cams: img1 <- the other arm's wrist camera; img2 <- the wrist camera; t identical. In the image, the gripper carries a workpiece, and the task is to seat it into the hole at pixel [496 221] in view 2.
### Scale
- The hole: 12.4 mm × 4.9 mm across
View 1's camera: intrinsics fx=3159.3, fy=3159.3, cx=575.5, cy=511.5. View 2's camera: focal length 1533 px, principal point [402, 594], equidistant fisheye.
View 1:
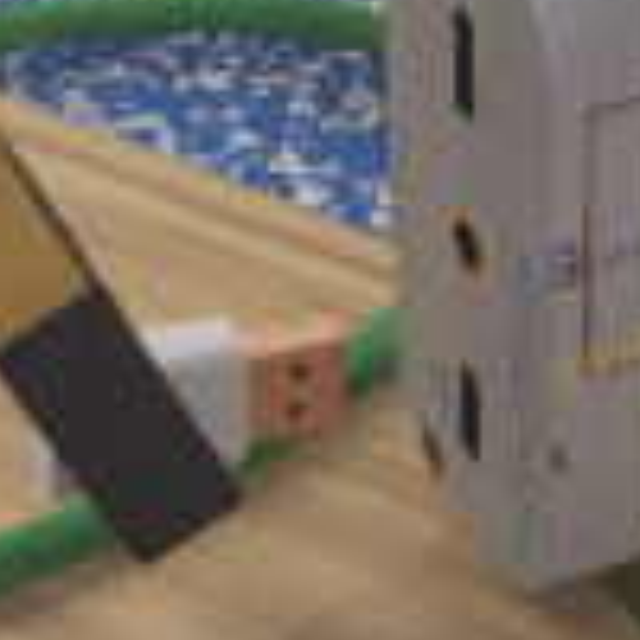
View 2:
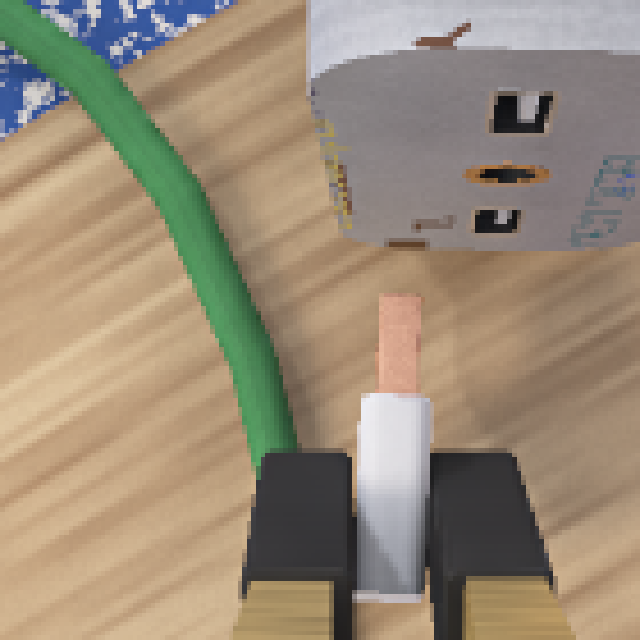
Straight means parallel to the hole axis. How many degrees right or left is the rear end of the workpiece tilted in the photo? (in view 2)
2° left.
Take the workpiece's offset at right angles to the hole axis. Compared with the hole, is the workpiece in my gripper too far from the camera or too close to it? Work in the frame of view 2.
It's too close to the camera.
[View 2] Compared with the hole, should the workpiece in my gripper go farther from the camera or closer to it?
It should go farther from the camera.
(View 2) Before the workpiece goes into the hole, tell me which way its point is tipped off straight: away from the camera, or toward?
Away
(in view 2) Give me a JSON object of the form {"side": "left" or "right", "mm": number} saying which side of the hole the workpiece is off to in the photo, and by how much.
{"side": "left", "mm": 11.3}
